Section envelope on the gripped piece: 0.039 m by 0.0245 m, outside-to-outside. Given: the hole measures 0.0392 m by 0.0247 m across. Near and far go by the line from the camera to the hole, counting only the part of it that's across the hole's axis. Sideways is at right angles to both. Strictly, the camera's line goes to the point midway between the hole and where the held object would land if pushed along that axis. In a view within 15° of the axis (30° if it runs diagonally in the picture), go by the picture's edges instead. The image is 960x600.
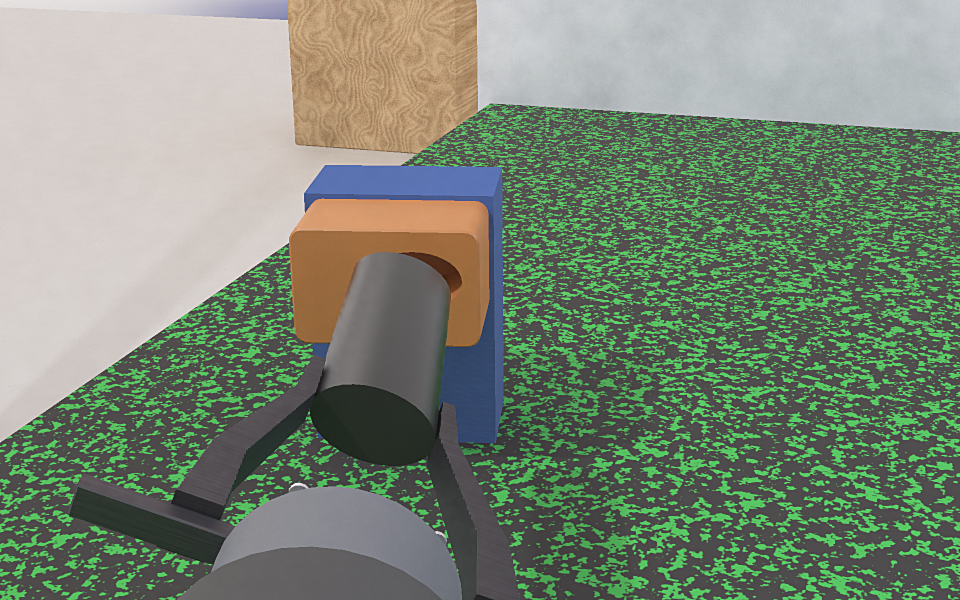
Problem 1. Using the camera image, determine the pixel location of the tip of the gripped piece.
(402, 285)
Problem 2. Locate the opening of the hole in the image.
(413, 281)
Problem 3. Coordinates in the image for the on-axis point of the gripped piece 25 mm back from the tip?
(397, 308)
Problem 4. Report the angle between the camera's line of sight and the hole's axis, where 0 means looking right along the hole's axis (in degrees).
21
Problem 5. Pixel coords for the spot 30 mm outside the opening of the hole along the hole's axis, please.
(403, 307)
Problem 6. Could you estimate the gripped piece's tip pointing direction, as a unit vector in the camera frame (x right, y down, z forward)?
[0.02, -0.35, 0.94]
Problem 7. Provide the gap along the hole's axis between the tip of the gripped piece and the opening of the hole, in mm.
32
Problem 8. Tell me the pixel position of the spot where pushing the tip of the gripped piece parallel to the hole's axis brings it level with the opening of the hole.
(413, 258)
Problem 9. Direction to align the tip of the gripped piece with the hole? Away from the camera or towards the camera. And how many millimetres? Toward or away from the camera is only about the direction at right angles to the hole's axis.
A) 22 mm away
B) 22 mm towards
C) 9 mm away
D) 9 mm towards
C
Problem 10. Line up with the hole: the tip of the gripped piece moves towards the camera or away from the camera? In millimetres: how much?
9 mm away
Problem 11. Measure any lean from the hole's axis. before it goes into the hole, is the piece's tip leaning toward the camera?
no
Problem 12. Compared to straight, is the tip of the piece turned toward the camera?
No
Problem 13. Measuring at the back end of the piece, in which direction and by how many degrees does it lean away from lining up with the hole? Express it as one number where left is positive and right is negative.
-4°
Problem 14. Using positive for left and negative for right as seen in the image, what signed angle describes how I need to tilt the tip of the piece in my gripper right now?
-4°
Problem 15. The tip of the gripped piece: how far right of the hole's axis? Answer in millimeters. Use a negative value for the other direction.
-4
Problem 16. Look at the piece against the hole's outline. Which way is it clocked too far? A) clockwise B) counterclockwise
A
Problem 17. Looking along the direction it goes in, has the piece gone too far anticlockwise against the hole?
No
